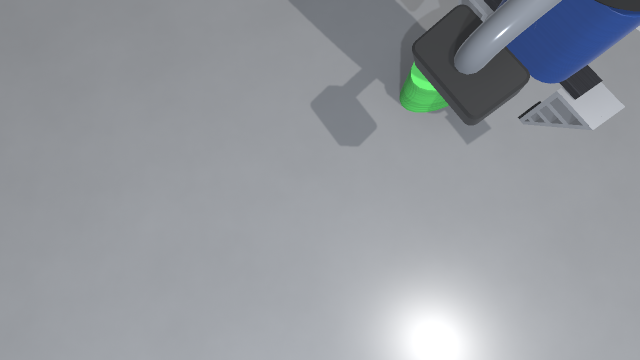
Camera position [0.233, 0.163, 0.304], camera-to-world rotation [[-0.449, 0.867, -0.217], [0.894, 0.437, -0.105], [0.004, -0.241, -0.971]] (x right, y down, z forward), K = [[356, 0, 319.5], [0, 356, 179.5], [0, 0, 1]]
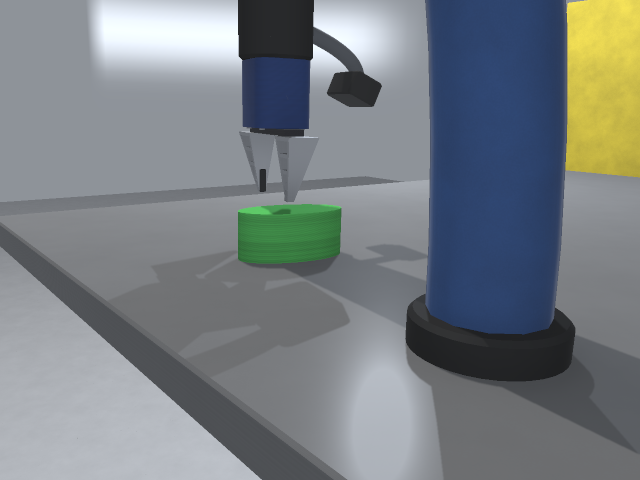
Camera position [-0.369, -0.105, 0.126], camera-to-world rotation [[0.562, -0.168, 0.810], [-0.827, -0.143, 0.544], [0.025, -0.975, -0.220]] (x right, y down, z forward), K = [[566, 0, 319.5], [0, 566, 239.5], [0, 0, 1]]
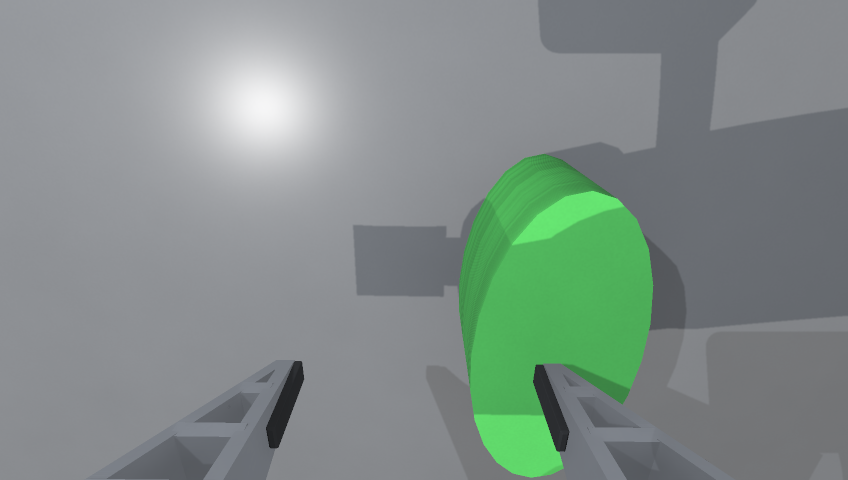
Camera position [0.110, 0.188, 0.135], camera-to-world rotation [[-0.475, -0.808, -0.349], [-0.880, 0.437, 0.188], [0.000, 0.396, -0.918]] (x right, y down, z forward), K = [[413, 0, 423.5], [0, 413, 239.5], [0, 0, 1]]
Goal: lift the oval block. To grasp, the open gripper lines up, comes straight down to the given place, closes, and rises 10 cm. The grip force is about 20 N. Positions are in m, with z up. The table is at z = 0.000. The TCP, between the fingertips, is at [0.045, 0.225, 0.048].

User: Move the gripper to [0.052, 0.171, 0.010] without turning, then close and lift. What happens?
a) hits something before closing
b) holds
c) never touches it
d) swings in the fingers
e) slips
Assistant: b

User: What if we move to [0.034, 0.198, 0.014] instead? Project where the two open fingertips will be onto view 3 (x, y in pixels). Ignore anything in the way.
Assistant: [415, 292] and [595, 295]

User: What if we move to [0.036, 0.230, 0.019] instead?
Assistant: [327, 333] and [506, 336]

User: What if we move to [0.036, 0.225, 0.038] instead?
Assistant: [329, 364] and [535, 367]

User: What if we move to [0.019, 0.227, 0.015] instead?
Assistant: [364, 358] and [532, 360]
